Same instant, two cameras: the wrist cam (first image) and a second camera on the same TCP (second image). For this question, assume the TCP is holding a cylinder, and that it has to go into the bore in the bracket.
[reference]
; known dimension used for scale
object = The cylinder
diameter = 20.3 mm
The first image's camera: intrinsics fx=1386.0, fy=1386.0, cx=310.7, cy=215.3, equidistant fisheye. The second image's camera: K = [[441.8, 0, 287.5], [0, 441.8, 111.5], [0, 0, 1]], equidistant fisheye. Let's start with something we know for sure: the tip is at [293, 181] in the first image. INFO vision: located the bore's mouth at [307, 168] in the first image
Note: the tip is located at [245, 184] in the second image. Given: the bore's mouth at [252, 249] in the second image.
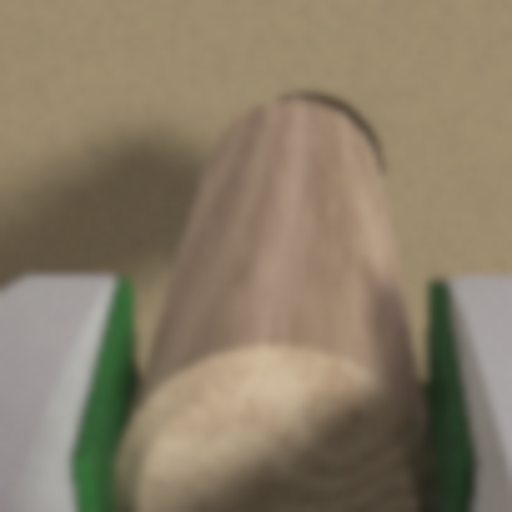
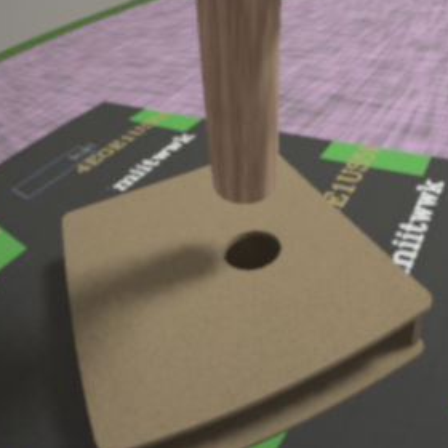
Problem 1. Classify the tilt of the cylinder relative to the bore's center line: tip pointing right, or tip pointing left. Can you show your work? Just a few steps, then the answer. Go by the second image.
Tip at [245, 184]
50 mm back along its center line: [239, 40]
If it were straight, that would be at [217, 29]
The difference has a component of 18.7 px right
At about 3.87 px/mm, that's 18.7 / 3.87 = 4.8 mm
Its tail end leans asin(4.8 / 50) = 6° that way, so its tip points left
Answer: left

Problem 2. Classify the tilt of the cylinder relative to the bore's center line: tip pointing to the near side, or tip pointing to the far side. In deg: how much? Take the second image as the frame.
12° to the far side

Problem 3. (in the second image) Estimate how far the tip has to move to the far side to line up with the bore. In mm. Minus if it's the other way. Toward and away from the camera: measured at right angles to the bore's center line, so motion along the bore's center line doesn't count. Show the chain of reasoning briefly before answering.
Tip at [245, 184], bore at [252, 249]
Gap along the axis ≈ 28.5 mm
Pushed straight in, it lands at [258, 249]
Its miss has a component of 1.0 px to the near side
Scale that way ≈ 1.9 px/mm
Offset = 1.0 / 1.9 = 0.5 mm
Answer: 0.5
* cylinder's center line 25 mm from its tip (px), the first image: [289, 243]
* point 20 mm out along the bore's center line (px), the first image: [284, 176]
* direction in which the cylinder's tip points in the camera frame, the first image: [0.00, -0.27, 0.96]
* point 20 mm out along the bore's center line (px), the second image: [242, 205]
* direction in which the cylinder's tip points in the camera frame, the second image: [-0.03, 0.81, 0.59]
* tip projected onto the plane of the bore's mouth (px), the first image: [323, 169]
